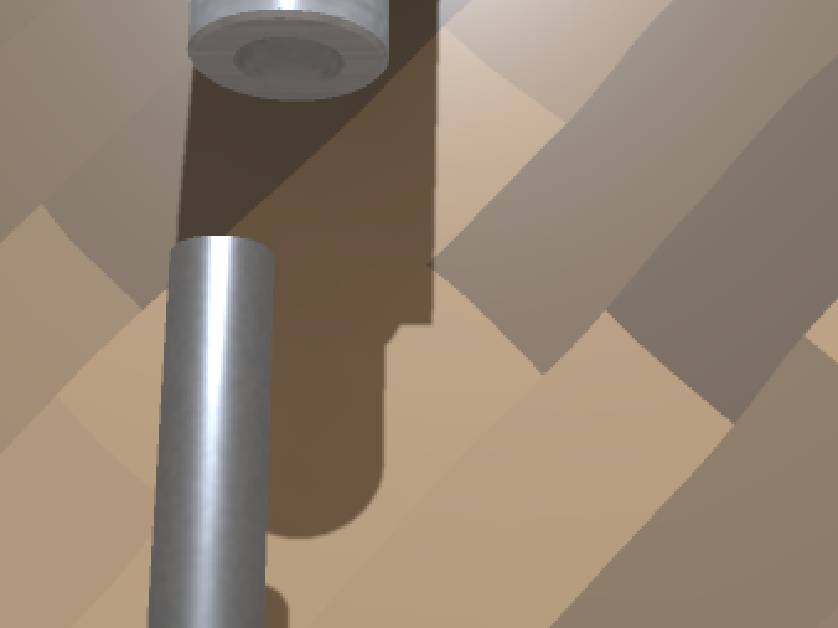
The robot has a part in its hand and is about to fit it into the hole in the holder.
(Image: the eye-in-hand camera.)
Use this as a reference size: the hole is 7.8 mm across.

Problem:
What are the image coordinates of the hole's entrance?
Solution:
(288, 62)

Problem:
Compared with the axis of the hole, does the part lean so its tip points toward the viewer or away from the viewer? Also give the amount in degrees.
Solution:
6° away

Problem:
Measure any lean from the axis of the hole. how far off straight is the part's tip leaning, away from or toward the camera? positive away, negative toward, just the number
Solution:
+6°

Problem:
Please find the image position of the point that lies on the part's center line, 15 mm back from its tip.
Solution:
(212, 473)

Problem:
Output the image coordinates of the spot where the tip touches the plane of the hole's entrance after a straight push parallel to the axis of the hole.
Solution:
(230, 73)

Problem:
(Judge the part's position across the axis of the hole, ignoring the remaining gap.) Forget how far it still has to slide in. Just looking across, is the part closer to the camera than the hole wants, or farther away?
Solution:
farther away

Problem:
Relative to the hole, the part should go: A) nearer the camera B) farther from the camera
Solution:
A

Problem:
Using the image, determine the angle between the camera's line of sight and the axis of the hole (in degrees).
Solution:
65

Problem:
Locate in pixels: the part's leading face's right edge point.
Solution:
(274, 258)

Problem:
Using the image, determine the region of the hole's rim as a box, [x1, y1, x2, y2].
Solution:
[233, 37, 344, 85]

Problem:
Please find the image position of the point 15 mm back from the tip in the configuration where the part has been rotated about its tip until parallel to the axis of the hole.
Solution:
(211, 477)

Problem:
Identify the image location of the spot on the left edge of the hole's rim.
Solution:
(233, 59)
